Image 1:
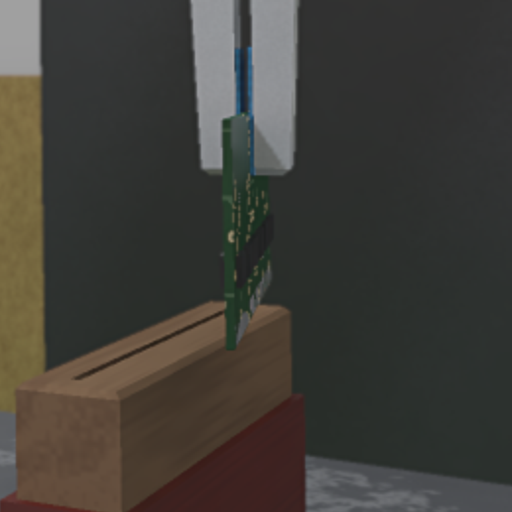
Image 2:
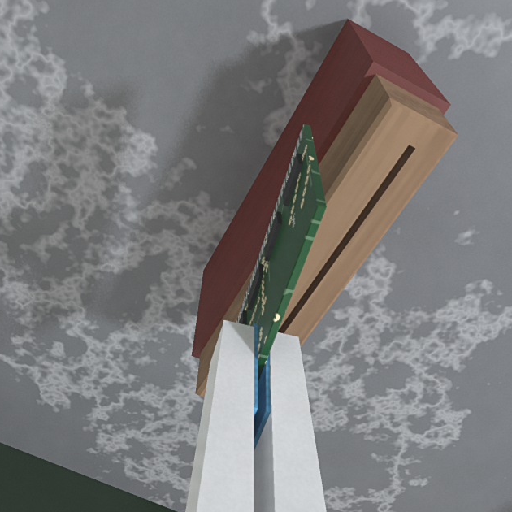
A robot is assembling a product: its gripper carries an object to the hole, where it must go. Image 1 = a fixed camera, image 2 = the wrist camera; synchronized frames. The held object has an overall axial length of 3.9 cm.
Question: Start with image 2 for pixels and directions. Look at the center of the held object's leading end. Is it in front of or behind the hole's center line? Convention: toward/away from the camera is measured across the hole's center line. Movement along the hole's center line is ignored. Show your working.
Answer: Image 2: leading end at (253, 281), hole at (316, 282)
Image 1: leading end at (251, 311), hole at (161, 340)
Let g be the gap along the axis, d the offset away from image 2's camera, and s the offset to the right in image 2
s ≈ -16.4 mm
In image 2 it looks -2.3 mm out along the axis: 0.57 g + 0.82 d + 0.07 s = -2.3
In image 1 it looks 6.0 mm out along the axis: 0.98 g + 0.17 d - 0.04 s = 6.0
Solving: g = 6.5 mm, d = -5.9 mm
Answer: in front
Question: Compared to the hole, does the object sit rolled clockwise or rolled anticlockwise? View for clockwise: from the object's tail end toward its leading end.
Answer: anticlockwise
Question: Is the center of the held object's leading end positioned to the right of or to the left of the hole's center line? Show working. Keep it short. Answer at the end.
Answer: Leading end at (253, 281), hole at (316, 282)
Gap along the axis ≈ 6.5 mm
Pushed straight in, it lands at (253, 267)
Its miss has a component of 61.8 px to the left
Scale that way ≈ 3.78 px/mm
Offset = 61.8 / 3.78 = 16.3 mm
Answer: left
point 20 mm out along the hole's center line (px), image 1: (159, 239)
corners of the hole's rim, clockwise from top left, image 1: (74, 377), (221, 310), (229, 311), (84, 378)
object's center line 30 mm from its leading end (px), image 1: (248, 156)
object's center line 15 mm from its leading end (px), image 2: (252, 317)
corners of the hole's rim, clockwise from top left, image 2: (404, 150), (411, 154), (247, 383), (242, 381)
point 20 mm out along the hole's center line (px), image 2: (322, 329)
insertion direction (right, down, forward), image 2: [0.03, -0.55, 0.83]
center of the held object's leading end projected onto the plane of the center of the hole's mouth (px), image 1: (252, 344)
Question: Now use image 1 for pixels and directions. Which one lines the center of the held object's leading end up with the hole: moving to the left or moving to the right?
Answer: left
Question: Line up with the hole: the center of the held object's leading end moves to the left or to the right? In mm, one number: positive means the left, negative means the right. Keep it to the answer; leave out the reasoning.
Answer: 17.3
